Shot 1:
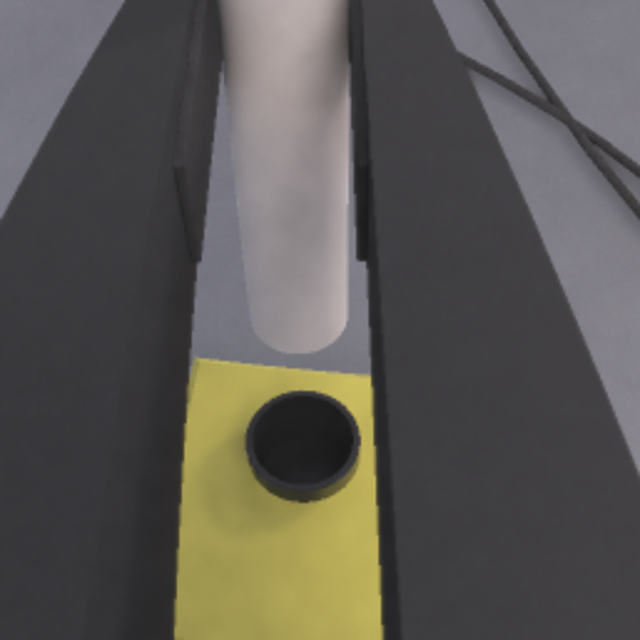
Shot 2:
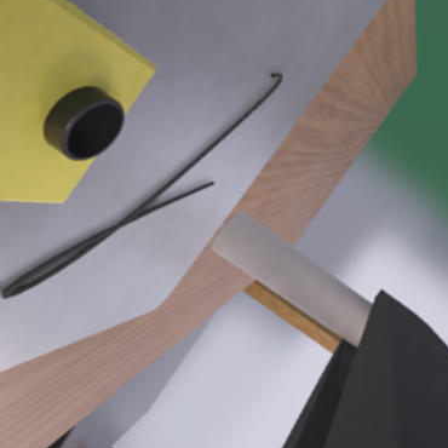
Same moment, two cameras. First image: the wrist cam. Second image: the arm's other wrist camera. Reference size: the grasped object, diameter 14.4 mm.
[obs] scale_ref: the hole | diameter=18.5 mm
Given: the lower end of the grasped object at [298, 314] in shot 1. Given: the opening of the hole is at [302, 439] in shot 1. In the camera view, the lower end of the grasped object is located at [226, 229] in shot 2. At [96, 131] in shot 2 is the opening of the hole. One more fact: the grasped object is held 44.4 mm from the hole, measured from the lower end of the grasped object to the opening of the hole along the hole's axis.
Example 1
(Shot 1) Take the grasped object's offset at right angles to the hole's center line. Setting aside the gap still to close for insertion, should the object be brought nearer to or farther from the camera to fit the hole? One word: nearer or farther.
nearer
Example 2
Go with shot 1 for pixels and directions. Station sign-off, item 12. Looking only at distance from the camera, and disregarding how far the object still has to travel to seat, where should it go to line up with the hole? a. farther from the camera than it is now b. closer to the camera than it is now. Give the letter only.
b
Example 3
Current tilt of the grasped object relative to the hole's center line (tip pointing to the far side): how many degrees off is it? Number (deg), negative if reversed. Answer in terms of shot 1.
-5
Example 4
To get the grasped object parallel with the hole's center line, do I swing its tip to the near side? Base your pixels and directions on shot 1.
No
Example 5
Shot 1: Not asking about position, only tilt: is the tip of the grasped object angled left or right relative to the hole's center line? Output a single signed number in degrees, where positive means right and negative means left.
-1
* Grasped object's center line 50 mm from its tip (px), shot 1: [285, 52]
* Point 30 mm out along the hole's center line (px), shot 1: [294, 365]
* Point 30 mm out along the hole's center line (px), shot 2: [186, 196]
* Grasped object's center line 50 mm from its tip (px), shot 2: [361, 322]
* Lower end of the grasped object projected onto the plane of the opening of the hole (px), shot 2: [96, 135]
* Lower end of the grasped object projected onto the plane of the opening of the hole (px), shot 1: [310, 434]
